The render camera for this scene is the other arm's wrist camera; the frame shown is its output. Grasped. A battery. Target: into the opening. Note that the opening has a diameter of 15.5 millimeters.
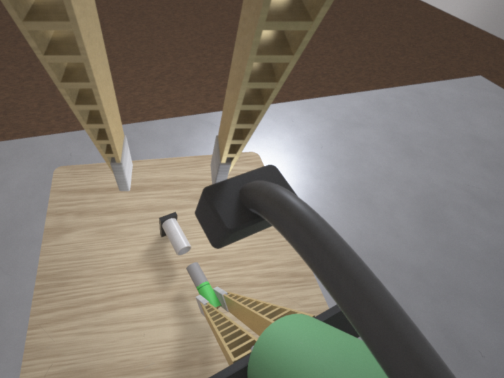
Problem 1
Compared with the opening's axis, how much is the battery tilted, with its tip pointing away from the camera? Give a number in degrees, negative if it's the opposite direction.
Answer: -0.3
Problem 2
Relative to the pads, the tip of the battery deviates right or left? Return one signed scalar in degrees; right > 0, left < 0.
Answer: -0.1
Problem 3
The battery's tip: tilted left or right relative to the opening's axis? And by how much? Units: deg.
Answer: 0.1° left
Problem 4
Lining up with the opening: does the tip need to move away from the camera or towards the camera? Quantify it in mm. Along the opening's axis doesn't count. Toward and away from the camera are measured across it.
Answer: Can't tell exactly from this view: probably between 4.0 mm towards and 9.0 mm away. I'd look again from closer, or from another side.
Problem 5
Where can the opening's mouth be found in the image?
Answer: (184, 250)
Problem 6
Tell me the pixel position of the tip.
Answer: (191, 265)
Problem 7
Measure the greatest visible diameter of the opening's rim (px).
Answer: 14
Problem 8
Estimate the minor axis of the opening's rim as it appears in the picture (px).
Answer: 5
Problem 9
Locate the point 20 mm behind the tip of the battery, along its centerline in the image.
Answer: (200, 282)
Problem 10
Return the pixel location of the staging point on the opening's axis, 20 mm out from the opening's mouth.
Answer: (192, 266)
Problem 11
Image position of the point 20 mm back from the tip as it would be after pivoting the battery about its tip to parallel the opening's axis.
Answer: (200, 282)
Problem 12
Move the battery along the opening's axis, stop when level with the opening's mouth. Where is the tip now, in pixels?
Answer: (184, 250)
